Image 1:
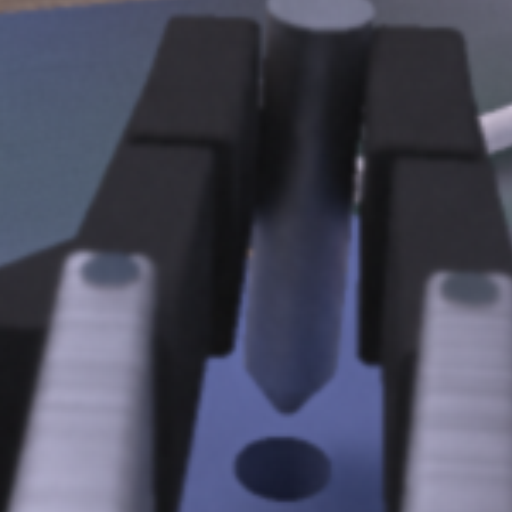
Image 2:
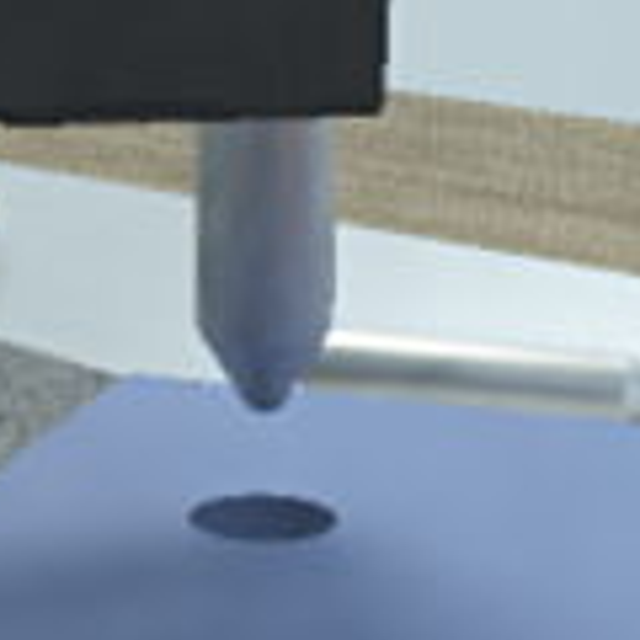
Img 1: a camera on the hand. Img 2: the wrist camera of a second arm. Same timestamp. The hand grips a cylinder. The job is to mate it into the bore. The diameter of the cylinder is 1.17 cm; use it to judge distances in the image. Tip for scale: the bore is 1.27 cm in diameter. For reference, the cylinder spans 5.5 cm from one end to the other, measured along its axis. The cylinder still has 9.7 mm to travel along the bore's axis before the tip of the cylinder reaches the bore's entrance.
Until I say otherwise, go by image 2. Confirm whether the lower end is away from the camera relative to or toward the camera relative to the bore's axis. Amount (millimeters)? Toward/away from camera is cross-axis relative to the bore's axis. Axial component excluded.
0.0 mm

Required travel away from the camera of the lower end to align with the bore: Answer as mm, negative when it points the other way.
0.0

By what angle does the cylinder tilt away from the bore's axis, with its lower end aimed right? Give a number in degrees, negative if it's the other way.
+1.1

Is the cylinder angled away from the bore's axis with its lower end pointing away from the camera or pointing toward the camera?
away
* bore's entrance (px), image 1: (283,467)
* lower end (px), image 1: (286,406)
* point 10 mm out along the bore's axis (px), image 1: (286,404)
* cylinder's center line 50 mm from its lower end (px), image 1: (317,46)
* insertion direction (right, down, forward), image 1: [-0.05, 0.91, 0.41]
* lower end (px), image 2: (264,406)
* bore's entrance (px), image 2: (263,517)
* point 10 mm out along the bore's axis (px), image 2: (265,402)
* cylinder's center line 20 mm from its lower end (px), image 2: (265,174)
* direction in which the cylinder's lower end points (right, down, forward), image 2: [0.00, 0.99, 0.17]
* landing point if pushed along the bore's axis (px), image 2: (262,517)
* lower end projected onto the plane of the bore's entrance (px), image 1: (282,468)
